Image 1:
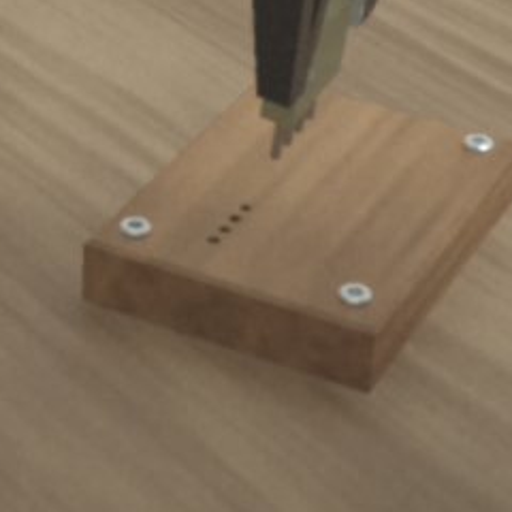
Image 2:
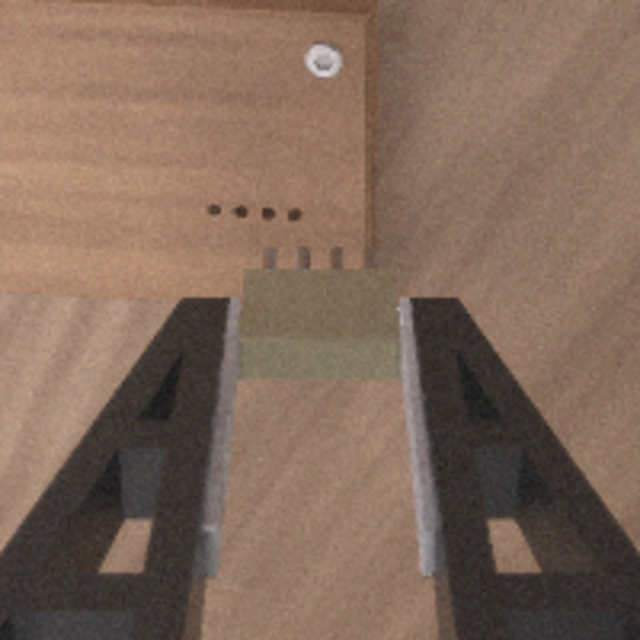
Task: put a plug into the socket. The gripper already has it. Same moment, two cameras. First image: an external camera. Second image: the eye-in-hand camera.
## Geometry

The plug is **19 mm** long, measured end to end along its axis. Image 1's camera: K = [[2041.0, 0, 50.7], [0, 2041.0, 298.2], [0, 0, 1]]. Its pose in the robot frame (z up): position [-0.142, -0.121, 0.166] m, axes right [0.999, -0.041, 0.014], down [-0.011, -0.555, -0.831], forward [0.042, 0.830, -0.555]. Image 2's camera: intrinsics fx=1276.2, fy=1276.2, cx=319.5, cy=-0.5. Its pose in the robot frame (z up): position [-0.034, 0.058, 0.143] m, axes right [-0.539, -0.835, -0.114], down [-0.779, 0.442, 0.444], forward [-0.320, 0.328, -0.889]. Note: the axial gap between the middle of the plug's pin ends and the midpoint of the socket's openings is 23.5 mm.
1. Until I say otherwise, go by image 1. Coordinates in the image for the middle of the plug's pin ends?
(292, 136)
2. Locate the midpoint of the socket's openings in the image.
(229, 223)
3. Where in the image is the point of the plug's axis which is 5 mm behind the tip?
(297, 106)
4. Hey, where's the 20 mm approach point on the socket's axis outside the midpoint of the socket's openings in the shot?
(238, 101)
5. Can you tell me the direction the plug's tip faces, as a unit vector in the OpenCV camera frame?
[-0.06, 0.73, 0.68]
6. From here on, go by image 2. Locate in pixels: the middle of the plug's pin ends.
(319, 251)
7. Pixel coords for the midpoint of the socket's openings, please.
(254, 213)
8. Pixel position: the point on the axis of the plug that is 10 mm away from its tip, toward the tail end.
(319, 303)
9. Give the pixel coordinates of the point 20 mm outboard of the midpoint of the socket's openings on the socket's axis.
(226, 317)
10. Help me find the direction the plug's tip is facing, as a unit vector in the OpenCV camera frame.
[0.00, -0.33, 0.94]
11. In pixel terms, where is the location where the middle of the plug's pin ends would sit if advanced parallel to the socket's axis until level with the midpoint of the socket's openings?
(341, 132)
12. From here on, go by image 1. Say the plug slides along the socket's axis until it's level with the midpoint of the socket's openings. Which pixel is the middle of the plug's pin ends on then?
(278, 284)
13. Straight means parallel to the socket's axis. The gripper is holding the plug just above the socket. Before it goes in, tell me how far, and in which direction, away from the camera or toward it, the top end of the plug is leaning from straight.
8.8 degrees, toward the camera
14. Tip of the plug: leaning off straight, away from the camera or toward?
Away
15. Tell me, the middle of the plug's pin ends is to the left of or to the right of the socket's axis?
right
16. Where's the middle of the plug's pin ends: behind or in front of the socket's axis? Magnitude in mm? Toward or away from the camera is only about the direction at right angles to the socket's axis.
15 mm in front
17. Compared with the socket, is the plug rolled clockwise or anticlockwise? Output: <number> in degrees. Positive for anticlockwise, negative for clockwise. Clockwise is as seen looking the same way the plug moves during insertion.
-0.4
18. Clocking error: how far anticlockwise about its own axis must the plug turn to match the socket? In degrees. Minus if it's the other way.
0.4
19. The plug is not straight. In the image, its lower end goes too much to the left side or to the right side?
left
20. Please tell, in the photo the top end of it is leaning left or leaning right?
right
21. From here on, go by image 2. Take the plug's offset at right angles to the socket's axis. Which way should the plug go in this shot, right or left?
It should go left.
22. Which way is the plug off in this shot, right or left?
It's off to the right.
